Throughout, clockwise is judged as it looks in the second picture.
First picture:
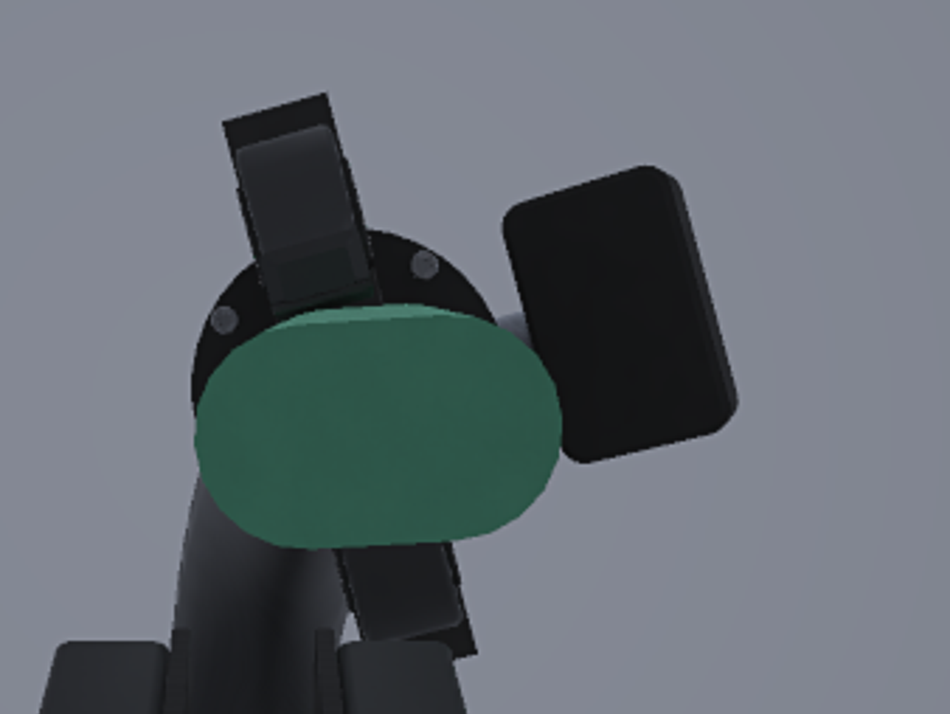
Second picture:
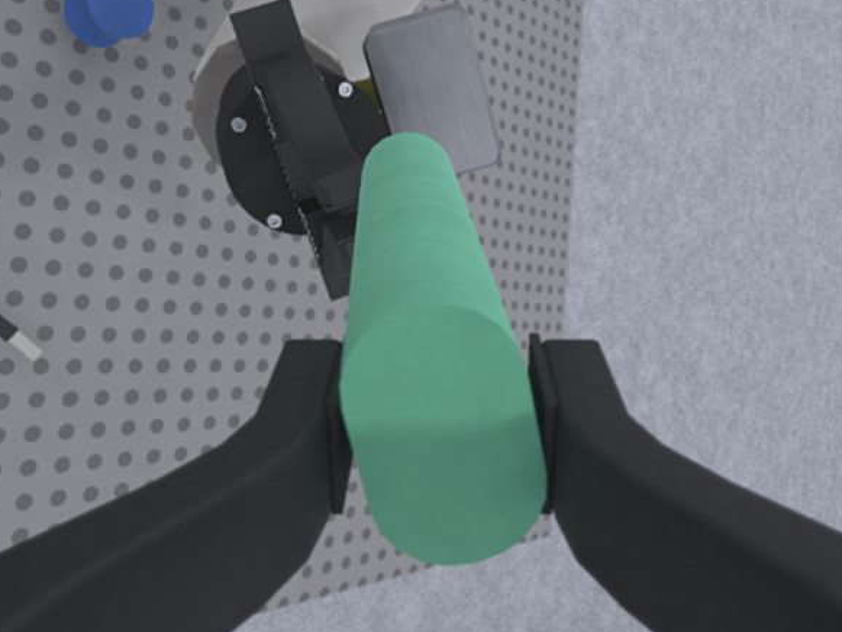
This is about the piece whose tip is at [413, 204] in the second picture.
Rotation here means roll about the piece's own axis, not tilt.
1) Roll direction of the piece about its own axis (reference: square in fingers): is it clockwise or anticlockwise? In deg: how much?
11 deg anticlockwise
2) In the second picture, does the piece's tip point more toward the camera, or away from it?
Away
